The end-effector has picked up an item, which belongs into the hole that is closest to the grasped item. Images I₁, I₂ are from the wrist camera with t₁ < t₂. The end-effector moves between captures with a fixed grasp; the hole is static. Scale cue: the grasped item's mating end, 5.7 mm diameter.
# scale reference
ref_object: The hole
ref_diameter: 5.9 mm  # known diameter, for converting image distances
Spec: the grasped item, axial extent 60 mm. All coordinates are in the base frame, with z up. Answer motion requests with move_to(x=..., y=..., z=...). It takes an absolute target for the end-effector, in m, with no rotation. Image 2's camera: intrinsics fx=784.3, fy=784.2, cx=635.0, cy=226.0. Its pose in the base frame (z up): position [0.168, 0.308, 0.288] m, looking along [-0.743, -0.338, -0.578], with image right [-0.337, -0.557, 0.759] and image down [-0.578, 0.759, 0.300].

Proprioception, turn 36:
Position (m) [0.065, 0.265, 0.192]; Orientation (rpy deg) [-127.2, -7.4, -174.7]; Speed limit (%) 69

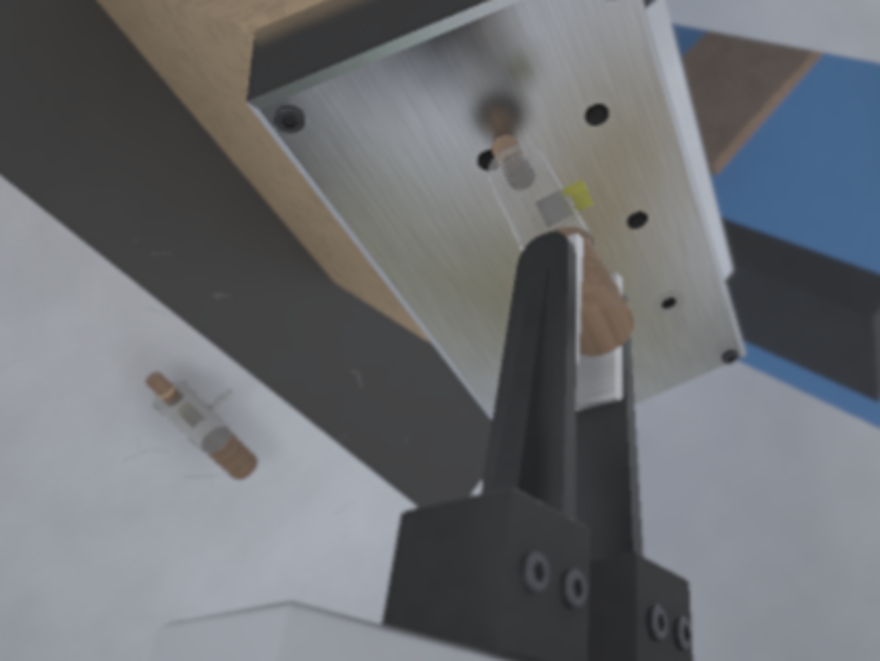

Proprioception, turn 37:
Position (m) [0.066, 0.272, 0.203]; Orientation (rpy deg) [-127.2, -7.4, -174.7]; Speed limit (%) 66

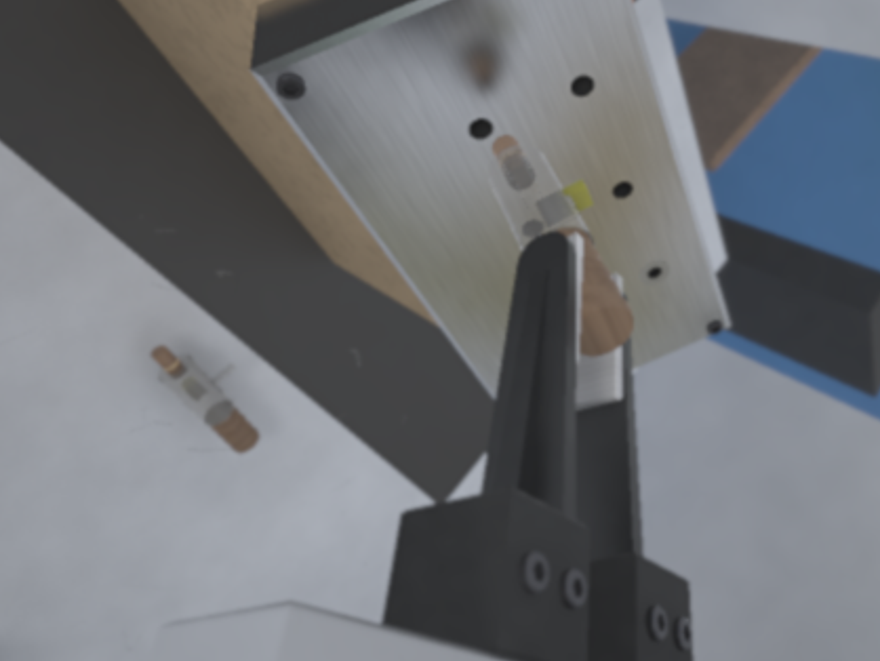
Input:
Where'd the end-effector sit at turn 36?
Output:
[0.065, 0.265, 0.192]
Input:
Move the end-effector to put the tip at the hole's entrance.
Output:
move_to(x=0.063, y=0.269, z=0.190)
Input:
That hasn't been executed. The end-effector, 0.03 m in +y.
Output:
move_to(x=0.066, y=0.302, z=0.203)
